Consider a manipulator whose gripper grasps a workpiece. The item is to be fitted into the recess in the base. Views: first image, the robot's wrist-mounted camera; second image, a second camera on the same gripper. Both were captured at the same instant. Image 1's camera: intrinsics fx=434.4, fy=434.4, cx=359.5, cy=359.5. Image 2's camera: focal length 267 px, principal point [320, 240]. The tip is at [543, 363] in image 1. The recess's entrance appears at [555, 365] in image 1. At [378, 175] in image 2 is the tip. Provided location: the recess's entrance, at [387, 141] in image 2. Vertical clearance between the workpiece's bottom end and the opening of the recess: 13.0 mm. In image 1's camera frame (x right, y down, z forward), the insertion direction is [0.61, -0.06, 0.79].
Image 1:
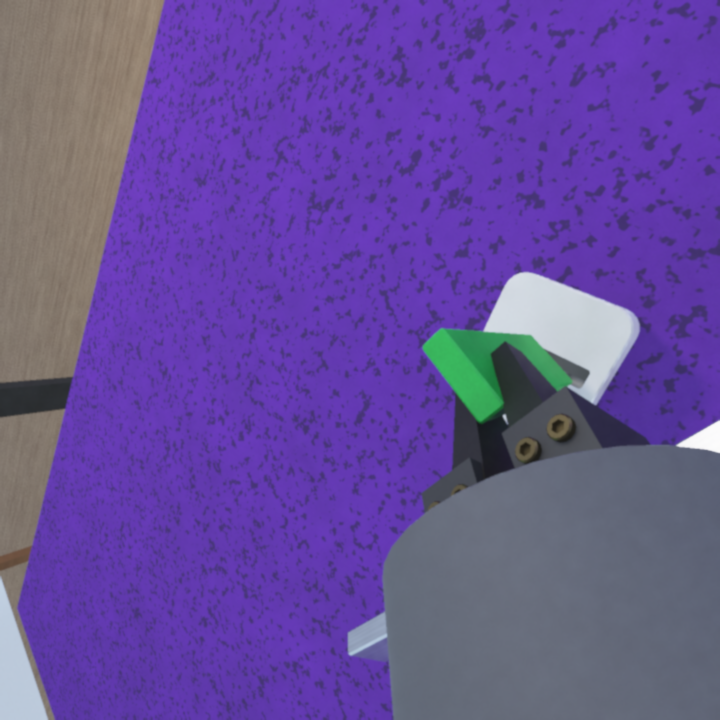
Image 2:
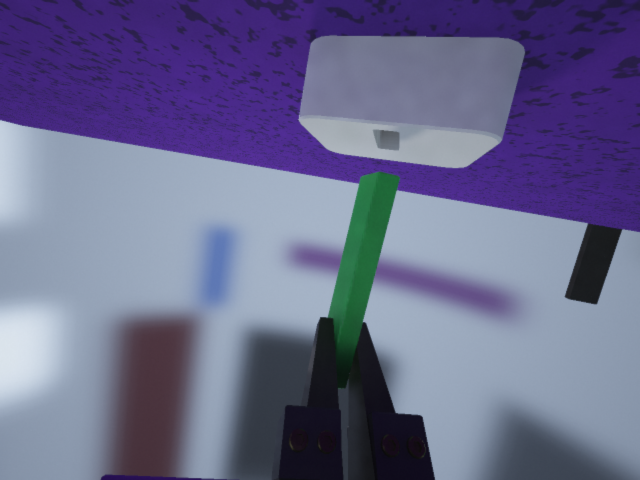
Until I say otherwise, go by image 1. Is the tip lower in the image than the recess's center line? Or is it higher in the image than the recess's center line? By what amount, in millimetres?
higher, 1.8 mm
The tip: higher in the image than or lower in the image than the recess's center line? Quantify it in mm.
higher, 1.8 mm
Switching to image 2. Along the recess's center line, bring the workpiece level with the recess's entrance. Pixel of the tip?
[385, 142]
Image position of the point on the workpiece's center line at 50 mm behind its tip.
[349, 293]
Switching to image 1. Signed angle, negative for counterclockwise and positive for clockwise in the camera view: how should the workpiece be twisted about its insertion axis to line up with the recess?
-22°
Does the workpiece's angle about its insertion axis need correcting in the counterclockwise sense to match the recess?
Yes.
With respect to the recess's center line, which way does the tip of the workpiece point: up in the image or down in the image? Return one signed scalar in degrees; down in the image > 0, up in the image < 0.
2
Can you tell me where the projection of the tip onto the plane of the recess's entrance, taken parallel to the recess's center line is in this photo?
[551, 361]
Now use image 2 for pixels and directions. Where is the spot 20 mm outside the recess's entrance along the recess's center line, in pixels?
[376, 193]
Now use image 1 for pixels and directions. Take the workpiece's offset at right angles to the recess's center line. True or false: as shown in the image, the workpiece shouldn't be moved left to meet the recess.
True
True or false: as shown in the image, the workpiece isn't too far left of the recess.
False
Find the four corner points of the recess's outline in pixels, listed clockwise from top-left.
[532, 342], [591, 371], [580, 390], [523, 360]
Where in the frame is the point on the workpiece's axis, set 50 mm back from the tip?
[504, 368]
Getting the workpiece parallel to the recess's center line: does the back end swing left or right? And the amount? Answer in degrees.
left, 1°
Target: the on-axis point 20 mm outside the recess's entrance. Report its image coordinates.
[543, 369]
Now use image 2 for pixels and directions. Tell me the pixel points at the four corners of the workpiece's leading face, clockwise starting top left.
[362, 175], [380, 171], [399, 176], [377, 179]
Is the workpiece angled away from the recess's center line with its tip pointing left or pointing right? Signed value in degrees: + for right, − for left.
2
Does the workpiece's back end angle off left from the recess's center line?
yes
